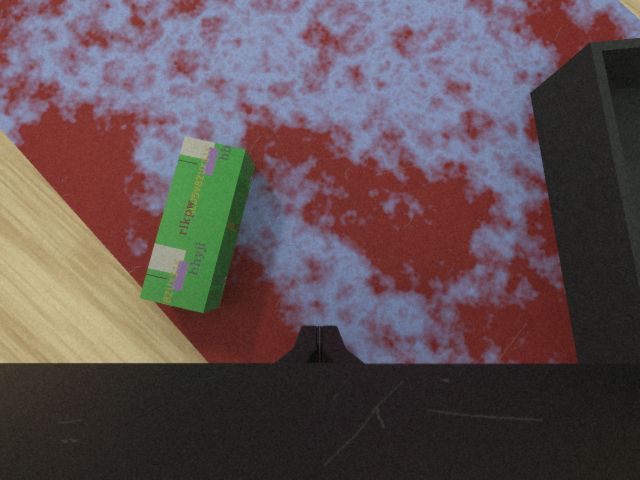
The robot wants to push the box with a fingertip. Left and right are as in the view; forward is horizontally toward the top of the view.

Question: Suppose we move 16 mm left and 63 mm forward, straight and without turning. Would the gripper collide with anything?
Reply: No.
